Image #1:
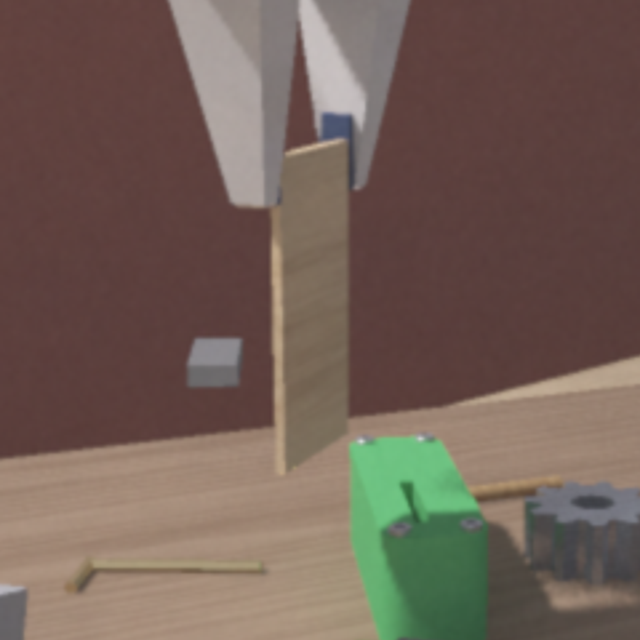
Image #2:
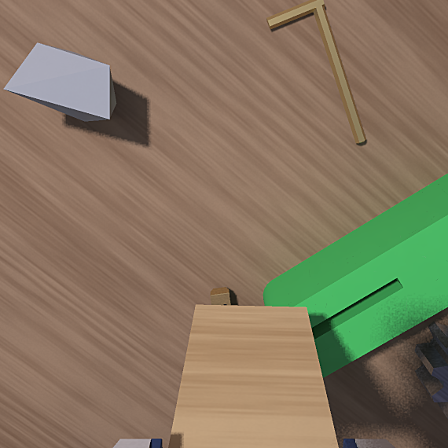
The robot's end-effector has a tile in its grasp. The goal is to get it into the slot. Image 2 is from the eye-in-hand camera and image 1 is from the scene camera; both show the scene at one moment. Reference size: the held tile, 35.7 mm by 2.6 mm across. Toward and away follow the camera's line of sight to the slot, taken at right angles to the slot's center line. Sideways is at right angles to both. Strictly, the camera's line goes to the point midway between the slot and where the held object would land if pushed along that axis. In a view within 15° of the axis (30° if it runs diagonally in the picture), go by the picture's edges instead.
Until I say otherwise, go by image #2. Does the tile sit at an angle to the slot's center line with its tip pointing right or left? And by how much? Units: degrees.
Right, 4°
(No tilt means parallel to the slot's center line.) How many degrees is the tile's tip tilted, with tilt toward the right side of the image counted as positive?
4°
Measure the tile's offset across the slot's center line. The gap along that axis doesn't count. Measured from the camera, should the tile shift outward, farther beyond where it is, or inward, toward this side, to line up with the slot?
Outward
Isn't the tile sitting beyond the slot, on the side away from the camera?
No
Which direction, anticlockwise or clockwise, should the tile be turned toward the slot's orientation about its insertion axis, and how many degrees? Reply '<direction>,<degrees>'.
anticlockwise,33
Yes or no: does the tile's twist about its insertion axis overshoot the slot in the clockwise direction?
Yes
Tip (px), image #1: (313, 452)
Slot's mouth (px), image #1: (414, 500)
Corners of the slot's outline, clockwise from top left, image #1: (398, 482), (413, 481), (431, 521), (415, 522)
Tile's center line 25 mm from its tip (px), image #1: (313, 366)
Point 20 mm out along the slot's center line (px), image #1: (414, 438)
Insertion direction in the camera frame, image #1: [-0.03, 0.97, 0.26]
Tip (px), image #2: (250, 309)
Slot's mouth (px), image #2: (355, 308)
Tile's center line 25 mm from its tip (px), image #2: (251, 349)
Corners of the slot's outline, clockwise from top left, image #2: (308, 329), (397, 277), (403, 287), (314, 339)
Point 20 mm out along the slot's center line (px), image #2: (369, 333)
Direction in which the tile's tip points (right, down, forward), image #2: [0.05, -0.30, 0.95]
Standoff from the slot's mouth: 25.3 mm
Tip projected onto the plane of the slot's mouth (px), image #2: (246, 280)
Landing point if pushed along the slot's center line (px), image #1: (315, 539)
